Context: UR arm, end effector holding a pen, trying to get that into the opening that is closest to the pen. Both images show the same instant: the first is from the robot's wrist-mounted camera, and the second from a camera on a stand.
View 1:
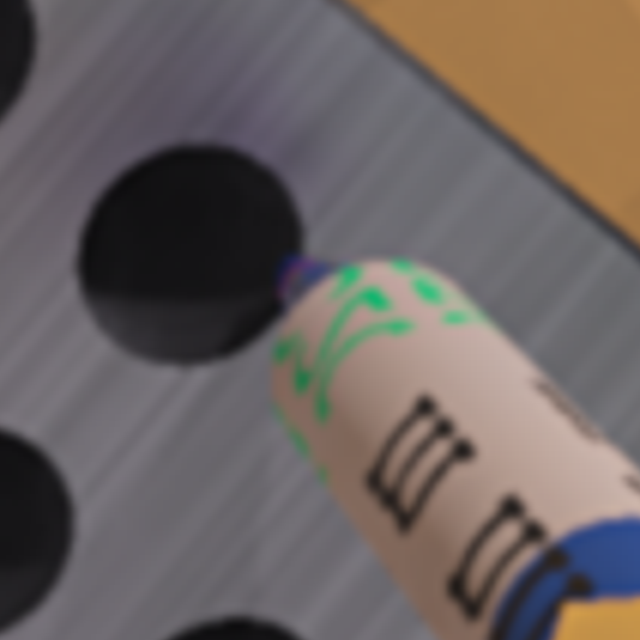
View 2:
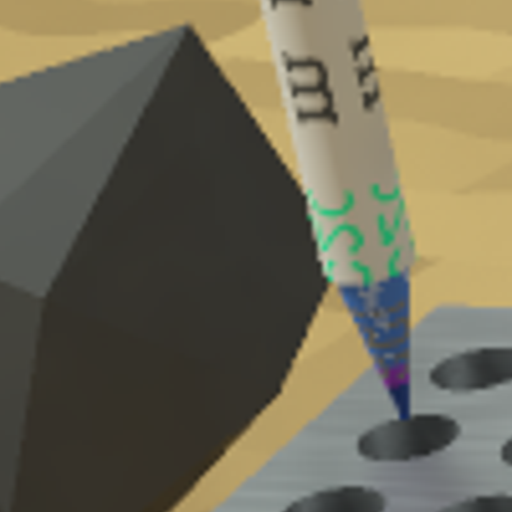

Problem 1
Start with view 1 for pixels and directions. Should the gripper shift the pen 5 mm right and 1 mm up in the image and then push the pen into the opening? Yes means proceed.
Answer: No. That move goes the wrong way. Swing the pen's tail end 2° right, pivoting on its leading end. Move the pen 5 mm left and 1 mm up in the image. Then guide it straight in.
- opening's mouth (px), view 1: [192, 255]
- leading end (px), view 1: [291, 265]
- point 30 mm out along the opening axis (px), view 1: [344, 436]
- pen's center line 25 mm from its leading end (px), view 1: [405, 399]
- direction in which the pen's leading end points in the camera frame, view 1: [-0.38, -0.18, 0.91]
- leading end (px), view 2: [405, 418]
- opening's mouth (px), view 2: [408, 437]
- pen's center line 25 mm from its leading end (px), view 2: [360, 222]
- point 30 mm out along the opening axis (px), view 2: [359, 194]
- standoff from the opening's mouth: 0 mm
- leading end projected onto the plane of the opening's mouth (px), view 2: [405, 419]
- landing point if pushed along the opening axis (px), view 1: [291, 264]
